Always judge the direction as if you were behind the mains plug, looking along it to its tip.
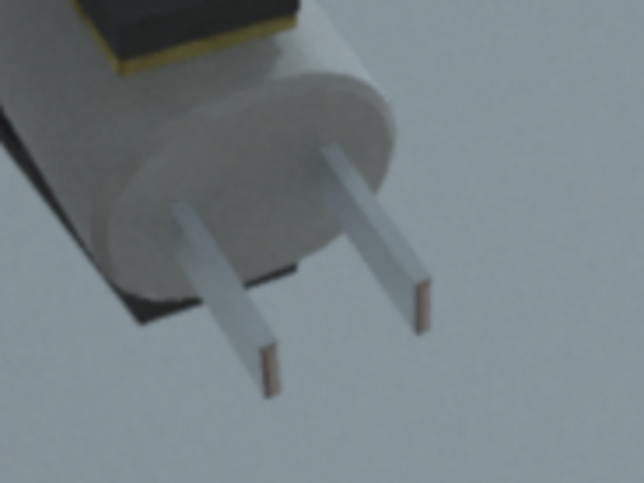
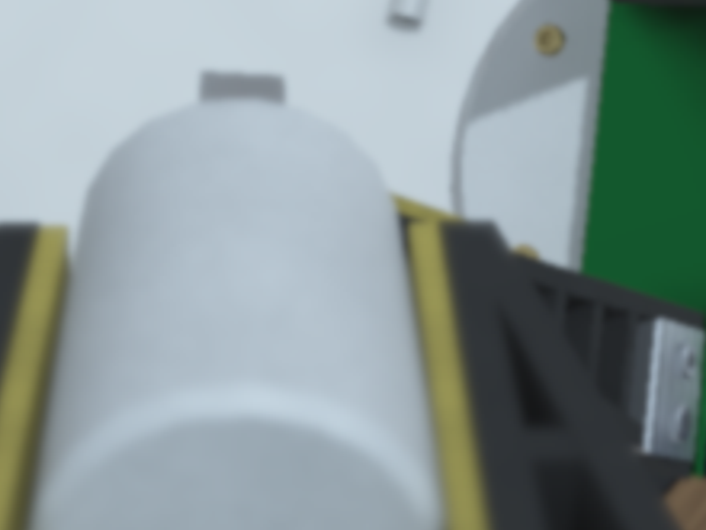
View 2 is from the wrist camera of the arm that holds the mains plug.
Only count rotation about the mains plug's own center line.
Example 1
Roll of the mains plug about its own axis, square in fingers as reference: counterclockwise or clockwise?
clockwise
